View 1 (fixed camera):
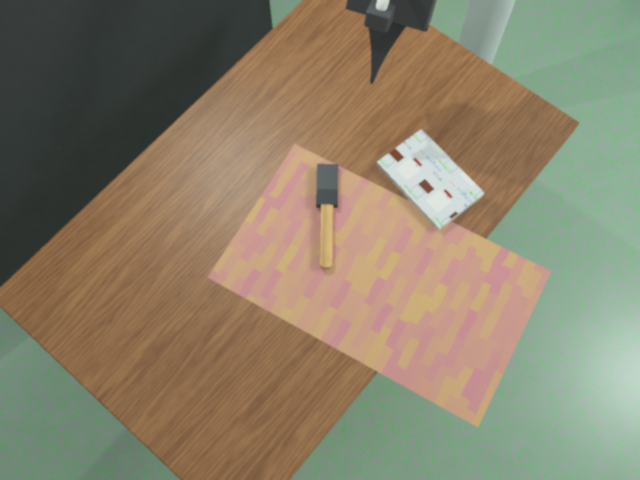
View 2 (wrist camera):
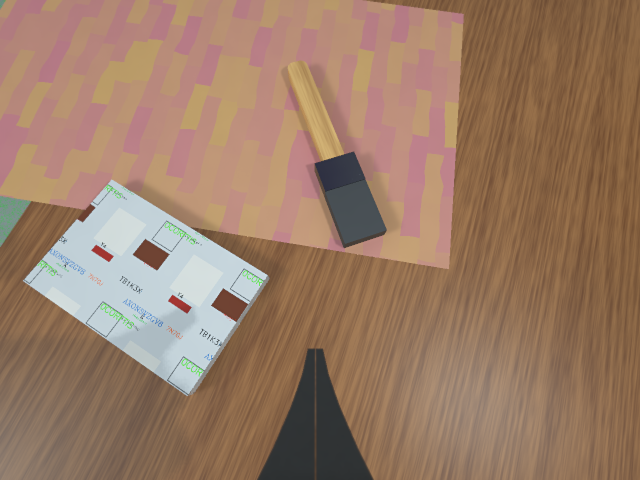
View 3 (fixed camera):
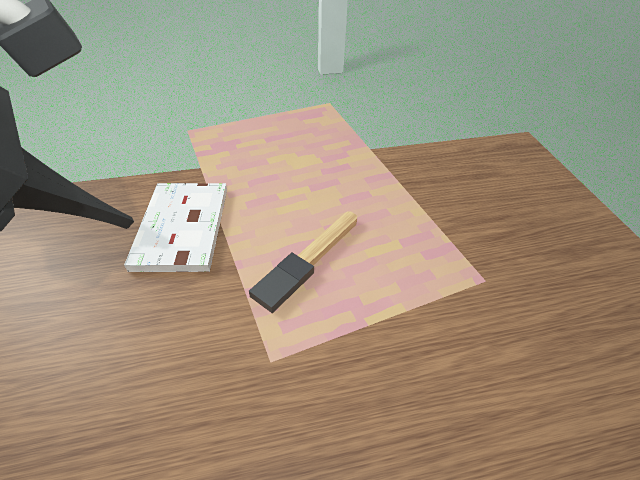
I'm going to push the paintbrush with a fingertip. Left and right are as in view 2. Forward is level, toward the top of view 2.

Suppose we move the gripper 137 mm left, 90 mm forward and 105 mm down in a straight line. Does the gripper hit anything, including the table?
No
